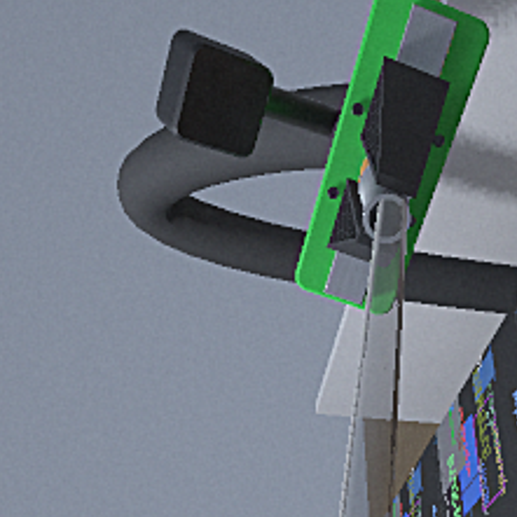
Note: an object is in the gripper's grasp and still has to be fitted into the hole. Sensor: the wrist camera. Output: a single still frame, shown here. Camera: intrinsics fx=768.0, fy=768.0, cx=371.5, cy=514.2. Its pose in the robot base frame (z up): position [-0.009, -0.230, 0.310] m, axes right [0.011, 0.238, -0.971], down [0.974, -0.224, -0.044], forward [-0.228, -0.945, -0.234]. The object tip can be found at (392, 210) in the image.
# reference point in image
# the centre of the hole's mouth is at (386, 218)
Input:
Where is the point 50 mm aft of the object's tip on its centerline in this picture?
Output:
(385, 287)

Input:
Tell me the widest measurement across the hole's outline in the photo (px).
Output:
38 px

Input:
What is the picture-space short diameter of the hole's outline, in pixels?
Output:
36 px

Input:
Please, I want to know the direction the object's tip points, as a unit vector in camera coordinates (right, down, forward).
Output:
[0.05, -0.66, 0.75]

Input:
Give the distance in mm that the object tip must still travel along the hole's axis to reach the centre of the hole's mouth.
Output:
Can't tell exactly from nearly end-on: about 4 to 31 mm. A look from the side would settle it.

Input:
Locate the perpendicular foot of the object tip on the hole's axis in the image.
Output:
(387, 236)

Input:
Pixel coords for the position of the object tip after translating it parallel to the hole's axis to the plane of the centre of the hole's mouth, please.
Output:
(391, 194)

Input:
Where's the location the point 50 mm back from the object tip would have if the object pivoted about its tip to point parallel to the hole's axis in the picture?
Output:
(395, 255)

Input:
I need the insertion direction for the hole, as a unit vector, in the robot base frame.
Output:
[-0.72, -0.67, -0.18]

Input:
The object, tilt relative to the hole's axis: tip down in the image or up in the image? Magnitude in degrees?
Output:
Up, 8.7°

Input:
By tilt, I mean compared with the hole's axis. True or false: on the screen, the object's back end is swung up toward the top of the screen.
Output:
False

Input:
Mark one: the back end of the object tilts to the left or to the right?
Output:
left

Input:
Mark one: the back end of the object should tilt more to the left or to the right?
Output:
right

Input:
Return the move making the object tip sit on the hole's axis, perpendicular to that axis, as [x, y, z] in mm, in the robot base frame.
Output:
[5.1, -5.5, 0.2]

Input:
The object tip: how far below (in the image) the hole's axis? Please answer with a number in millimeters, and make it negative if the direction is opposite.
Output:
-7.3

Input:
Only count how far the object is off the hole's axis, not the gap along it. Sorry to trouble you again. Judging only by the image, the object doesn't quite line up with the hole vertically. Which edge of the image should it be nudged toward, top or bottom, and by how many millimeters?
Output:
Bottom, 7.3 mm
